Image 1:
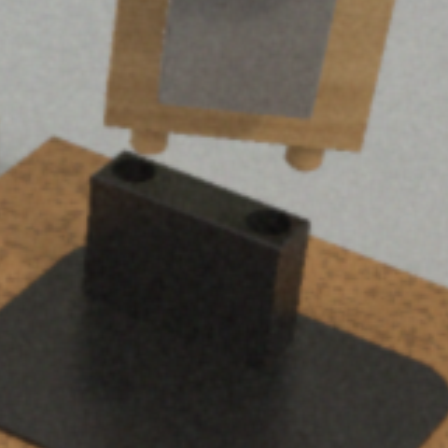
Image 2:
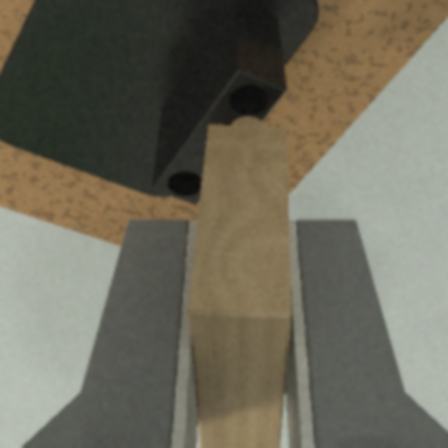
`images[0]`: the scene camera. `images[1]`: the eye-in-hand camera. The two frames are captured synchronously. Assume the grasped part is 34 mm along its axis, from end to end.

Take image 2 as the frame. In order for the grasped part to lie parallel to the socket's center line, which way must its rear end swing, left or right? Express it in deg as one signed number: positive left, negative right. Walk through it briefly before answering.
Leading end at (248, 173)
30 mm back along its center line: (241, 358)
If it were straight, that would be at (256, 353)
The difference has a component of 15.0 px left
At about 7.8 px/mm, that's 15.0 / 7.8 = 1.9 mm
Its rear end leans asin(1.9 / 30) = 4° that way, so its leading end points right
Answer: -4
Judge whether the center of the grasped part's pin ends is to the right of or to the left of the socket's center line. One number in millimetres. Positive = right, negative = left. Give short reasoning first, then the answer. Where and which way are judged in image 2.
Leading end at (248, 173), socket at (215, 144)
Gap along the axis ≈ 3.8 mm
Pushed straight in, it lands at (247, 157)
Its miss has a component of 31.3 px right
Scale that way ≈ 5.82 px/mm
Offset = 31.3 / 5.82 = 5.4 mm
Answer: 5.4
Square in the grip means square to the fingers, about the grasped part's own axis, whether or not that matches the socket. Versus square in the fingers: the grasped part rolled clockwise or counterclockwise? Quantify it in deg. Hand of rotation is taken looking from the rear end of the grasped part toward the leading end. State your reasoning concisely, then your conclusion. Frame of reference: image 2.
Across its leading end, its midline runs from (232, 173) to (264, 174)
Square in the fingers, that would run from (232, 173) to (264, 174)
So it's rolled about 0°
Answer: 0°
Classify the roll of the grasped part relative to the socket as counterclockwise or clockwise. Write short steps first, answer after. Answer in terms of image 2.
Across its leading end, its midline runs from (232, 173) to (264, 174)
Matched to the socket, that would run from (234, 168) to (261, 179)
So it's rolled about 30° counterclockwise
Answer: counterclockwise
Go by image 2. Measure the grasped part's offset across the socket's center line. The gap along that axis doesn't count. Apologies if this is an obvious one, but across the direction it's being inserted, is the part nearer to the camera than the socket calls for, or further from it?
further
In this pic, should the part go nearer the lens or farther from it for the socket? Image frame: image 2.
Nearer
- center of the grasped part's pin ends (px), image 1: (225, 154)
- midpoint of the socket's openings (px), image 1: (199, 196)
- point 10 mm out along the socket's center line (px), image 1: (206, 135)
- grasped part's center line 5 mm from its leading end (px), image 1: (230, 125)
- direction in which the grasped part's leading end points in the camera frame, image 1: [-0.06, 0.69, 0.72]
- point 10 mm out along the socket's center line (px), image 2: (215, 190)
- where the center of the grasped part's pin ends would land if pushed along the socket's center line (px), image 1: (222, 177)
